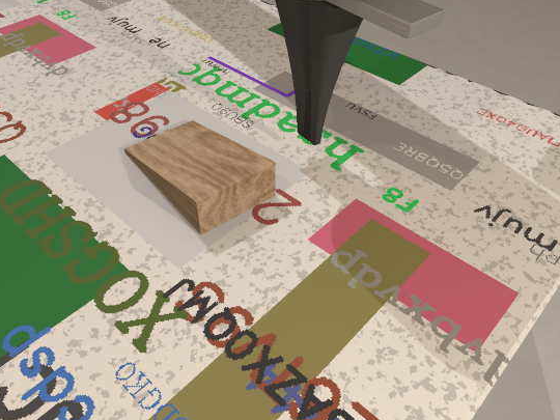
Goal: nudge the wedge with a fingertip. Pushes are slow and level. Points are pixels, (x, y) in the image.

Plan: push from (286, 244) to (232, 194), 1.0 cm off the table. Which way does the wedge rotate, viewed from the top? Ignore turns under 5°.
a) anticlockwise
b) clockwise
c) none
c
